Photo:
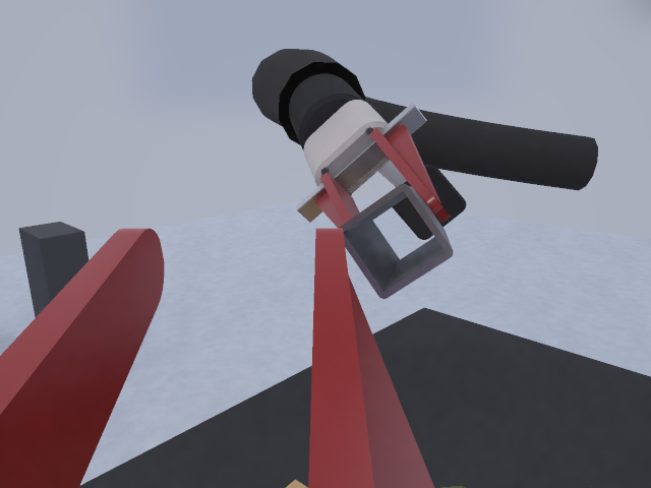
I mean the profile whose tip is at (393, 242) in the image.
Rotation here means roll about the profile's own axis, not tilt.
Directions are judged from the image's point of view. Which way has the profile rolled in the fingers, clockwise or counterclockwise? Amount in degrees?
5 degrees clockwise
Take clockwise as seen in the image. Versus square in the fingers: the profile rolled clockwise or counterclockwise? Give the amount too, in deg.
5 degrees clockwise
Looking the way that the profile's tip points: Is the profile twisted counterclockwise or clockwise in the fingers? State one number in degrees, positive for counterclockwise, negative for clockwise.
+5
